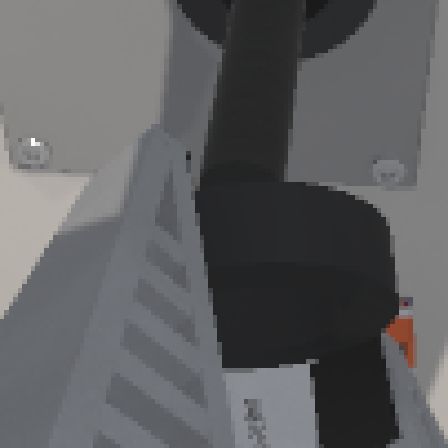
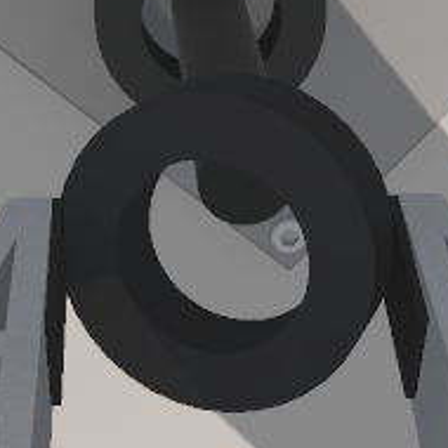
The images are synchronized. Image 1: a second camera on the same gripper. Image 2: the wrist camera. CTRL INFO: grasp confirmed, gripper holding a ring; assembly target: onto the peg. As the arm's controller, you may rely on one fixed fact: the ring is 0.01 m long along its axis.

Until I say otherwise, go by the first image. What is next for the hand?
Tilt the ring's tail end 11 deg to the left and 22 deg toward the viewer, pivoting on its leading end. Then guide it straight on.
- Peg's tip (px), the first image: (239, 195)
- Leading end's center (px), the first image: (249, 246)
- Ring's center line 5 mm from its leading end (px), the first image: (252, 285)
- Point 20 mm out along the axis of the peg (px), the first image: (222, 310)
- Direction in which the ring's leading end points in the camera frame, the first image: [-0.07, -0.94, 0.33]
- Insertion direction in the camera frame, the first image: [0.09, -0.74, 0.67]
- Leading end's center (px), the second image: (239, 230)
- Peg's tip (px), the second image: (246, 181)
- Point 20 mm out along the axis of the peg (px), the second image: (265, 269)
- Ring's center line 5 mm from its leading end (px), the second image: (224, 245)
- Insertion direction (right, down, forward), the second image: [-0.08, -0.53, 0.85]
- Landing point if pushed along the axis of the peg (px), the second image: (232, 193)
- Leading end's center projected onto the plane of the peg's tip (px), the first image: (256, 198)
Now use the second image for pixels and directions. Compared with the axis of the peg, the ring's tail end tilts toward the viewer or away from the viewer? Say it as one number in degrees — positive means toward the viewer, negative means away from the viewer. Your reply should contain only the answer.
13
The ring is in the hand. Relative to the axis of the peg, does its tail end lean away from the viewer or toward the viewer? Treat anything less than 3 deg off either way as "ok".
Toward
